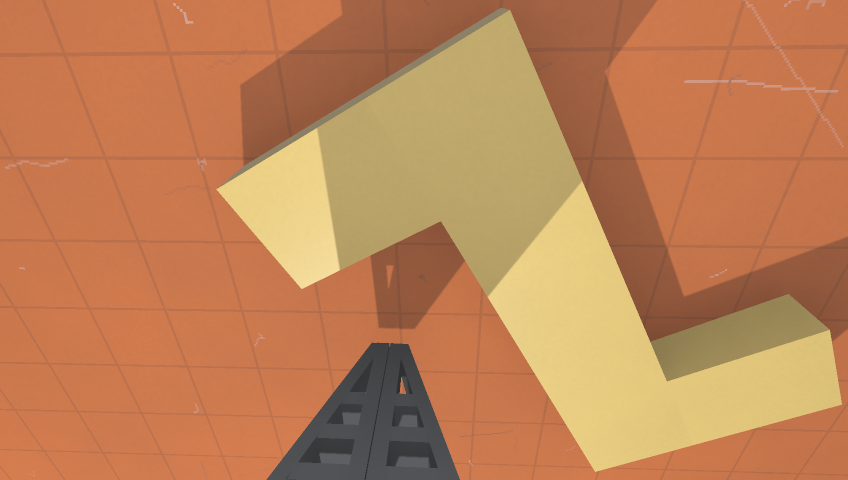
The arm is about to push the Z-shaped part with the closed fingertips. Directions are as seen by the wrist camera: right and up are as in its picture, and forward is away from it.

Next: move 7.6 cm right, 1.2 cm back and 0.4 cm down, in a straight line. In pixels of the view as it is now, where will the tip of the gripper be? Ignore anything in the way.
(766, 387)

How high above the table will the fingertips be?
1.3 cm

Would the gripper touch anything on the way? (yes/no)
yes
